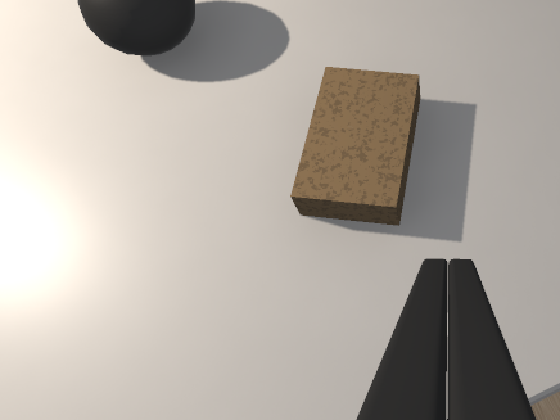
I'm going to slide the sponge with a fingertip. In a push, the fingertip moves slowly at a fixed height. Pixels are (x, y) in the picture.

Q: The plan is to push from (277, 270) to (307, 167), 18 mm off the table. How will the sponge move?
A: It slides, and turns clockwise by about 10° (seen from above).
